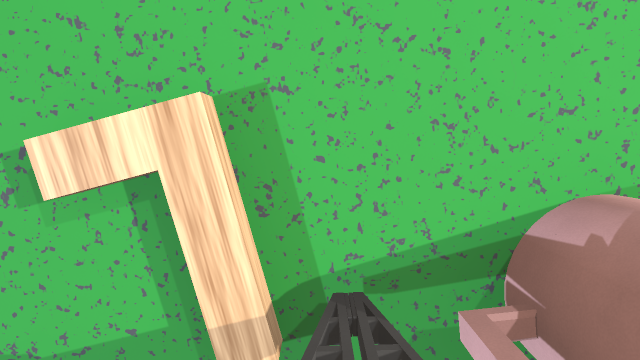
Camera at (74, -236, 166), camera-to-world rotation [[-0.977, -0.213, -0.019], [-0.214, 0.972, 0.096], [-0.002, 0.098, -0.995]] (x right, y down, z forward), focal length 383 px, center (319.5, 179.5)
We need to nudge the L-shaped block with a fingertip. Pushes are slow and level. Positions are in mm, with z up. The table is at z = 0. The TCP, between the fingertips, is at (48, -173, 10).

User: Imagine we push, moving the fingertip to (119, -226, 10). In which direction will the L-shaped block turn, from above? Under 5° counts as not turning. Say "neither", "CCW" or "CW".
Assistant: CCW
